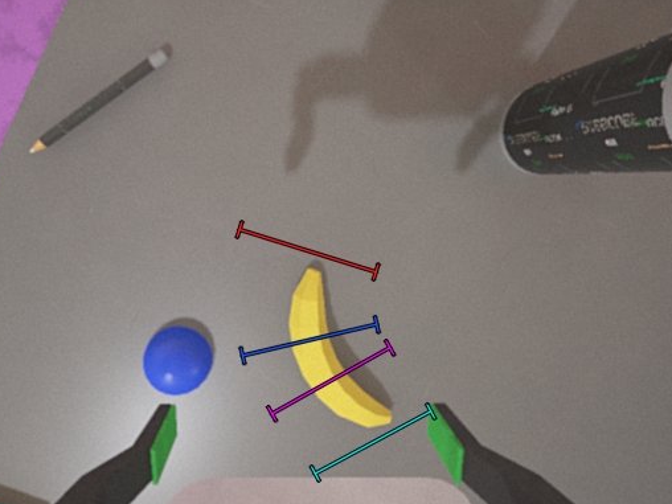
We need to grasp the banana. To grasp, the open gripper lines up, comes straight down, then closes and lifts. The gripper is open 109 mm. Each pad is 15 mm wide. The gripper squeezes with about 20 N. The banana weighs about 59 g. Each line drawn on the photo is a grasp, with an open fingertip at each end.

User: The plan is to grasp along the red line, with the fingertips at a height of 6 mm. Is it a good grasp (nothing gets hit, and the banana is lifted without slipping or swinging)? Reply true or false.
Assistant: false
